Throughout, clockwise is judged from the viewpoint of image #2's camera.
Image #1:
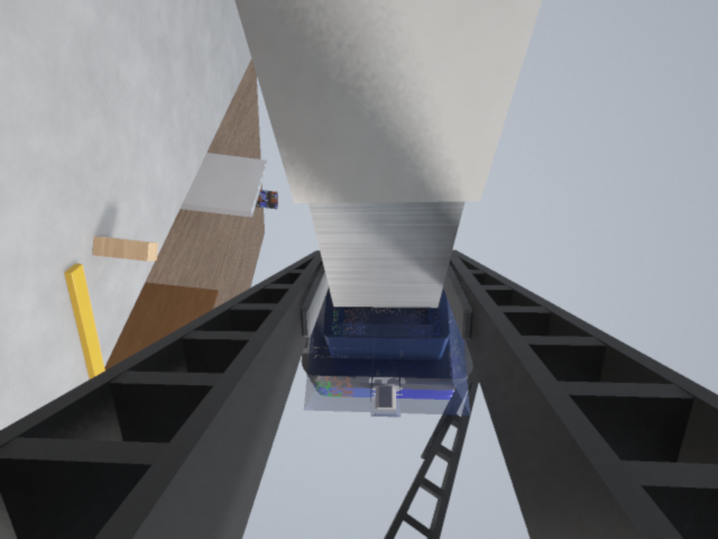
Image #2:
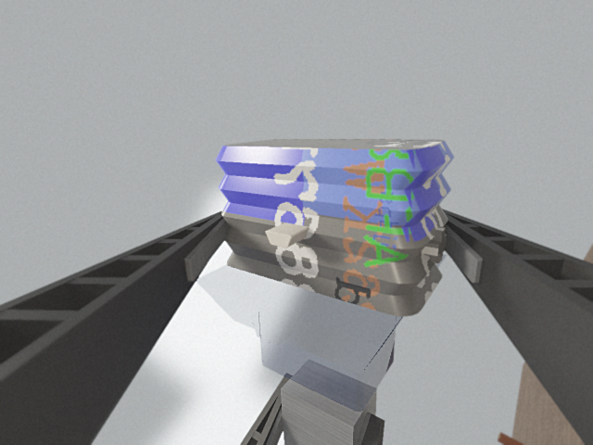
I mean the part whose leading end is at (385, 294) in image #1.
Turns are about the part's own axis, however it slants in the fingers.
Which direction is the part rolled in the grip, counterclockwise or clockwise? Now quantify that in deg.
30° clockwise

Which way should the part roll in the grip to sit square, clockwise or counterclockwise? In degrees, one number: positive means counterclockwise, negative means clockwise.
30

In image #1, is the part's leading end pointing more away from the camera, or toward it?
toward
